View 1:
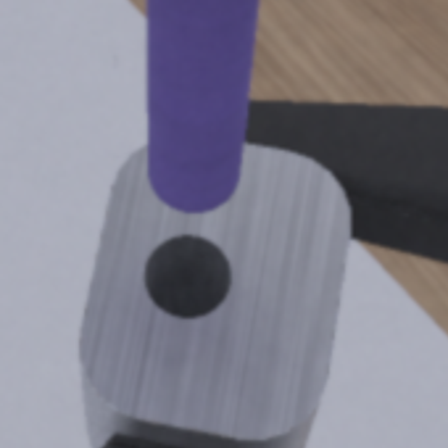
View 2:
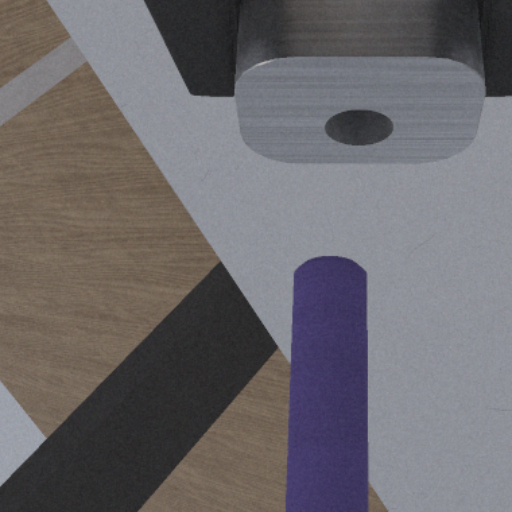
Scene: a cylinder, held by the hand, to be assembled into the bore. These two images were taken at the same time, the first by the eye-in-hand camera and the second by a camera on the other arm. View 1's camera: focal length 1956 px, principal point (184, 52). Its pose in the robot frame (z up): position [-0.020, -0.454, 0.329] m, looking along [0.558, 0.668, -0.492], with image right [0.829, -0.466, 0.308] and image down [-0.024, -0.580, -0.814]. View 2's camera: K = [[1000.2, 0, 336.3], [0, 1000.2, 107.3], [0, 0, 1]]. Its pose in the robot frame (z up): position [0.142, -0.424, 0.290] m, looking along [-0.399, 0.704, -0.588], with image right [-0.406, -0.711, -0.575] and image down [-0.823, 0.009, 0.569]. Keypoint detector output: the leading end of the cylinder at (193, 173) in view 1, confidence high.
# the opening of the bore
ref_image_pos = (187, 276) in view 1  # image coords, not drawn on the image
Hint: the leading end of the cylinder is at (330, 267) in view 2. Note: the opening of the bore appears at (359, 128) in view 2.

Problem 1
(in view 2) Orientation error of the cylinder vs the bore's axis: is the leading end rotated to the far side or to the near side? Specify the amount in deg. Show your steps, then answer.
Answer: If it were straight, the cylinder would be seen about 66° from end-on
It's seen about 67° from end-on
Its rear end leans 67 - 66 = 1° to the far side, so its leading end points to the near side
=> Near side, 1 degree
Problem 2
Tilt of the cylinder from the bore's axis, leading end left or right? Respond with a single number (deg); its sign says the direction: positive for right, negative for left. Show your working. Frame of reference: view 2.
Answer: Leading end at (330, 267)
20 mm back along its center line: (327, 441)
If it were straight, that would be at (329, 441)
The difference has a component of 2.0 px left
At about 9.37 px/mm, that's 2.0 / 9.37 = 0.2 mm
Its rear end leans asin(0.2 / 20) = 1° that way, so its leading end points right
=> +1
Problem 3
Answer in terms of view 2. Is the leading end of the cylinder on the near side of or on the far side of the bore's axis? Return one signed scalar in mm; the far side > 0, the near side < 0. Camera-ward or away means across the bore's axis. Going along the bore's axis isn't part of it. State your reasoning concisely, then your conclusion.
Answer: View 2: leading end at (330, 267), bore at (359, 128)
View 1: leading end at (193, 173), bore at (187, 276)
Let g be the gap along the axis, d the offset away from view 2's camera, and s the offset to the right in view 2
s ≈ -3.6 mm
In view 2 it looks 16.3 mm out along the axis: 0.85 g + 0.52 d + 0.01 s = 16.3
In view 1 it looks -0.1 mm across the axis (right is positive): -0.99 d - 0.1 s = -0.1
Solving: g = 18.9 mm, d = 0.5 mm
=> +0.5
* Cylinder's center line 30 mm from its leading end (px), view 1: (201, 29)
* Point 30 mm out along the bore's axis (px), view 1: (195, 165)
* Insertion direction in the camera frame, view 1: [-0.02, 0.42, 0.91]
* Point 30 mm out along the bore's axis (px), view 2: (362, 358)
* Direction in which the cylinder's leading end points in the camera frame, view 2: [0.01, -0.85, 0.53]
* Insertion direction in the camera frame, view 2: [0.00, -0.84, 0.54]
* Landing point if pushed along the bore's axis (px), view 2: (331, 130)
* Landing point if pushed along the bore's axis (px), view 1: (189, 242)
